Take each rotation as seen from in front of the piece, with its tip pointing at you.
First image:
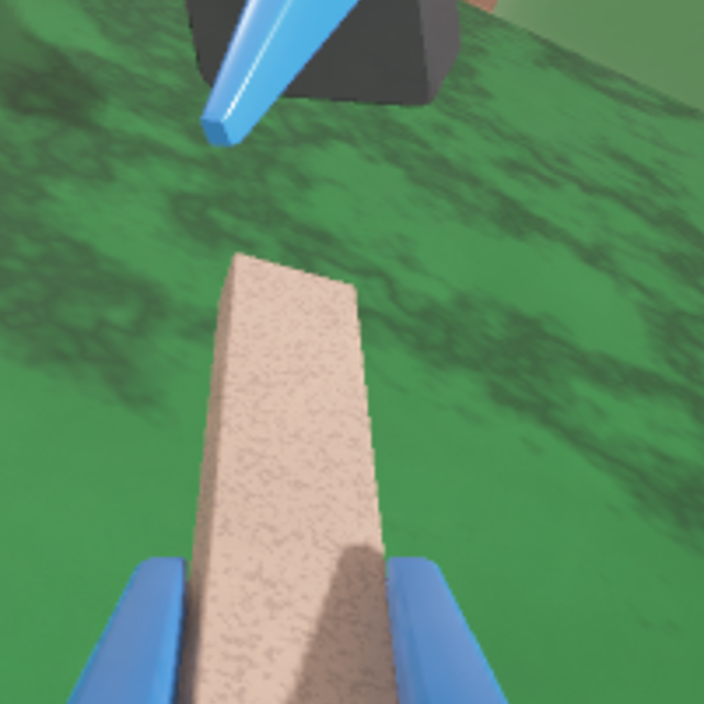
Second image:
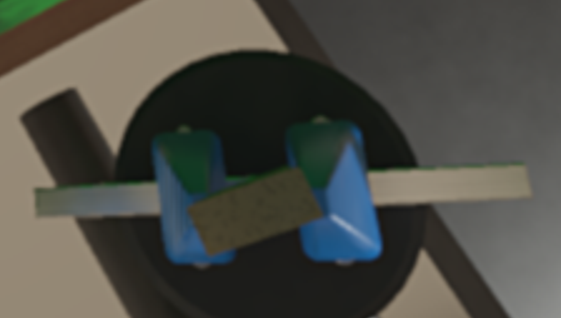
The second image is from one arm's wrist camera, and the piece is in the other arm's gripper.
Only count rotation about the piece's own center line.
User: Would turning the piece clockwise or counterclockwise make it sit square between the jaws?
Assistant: Clockwise
